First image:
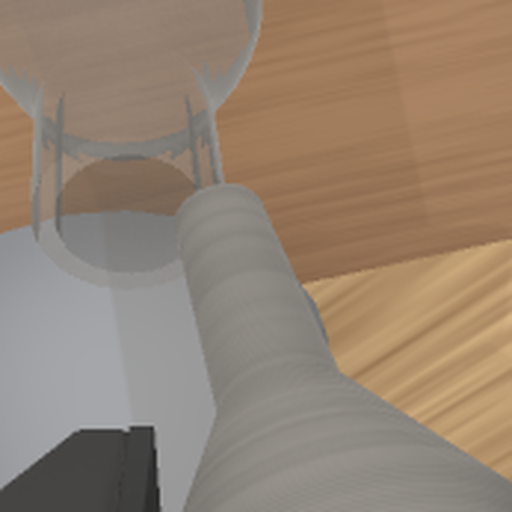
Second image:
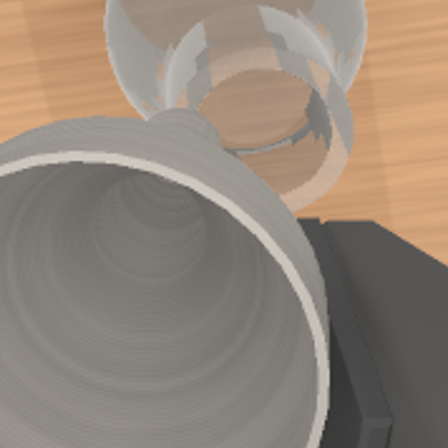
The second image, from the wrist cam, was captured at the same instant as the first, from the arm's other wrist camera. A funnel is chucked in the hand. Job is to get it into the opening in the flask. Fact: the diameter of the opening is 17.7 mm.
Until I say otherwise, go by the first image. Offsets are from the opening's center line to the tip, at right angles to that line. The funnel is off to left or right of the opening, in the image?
Right
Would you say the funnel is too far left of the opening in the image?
No
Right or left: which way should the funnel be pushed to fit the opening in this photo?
It should be pushed to the left.
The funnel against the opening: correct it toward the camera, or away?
away
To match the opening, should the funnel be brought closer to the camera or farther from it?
Farther
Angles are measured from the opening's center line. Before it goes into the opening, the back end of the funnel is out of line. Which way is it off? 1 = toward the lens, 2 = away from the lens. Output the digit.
2
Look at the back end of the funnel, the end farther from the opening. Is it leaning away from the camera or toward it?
Away
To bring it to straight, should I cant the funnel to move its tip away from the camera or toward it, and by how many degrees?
Tip away from the camera, 4°
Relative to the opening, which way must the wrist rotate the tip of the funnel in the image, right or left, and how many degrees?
Right, 8 degrees
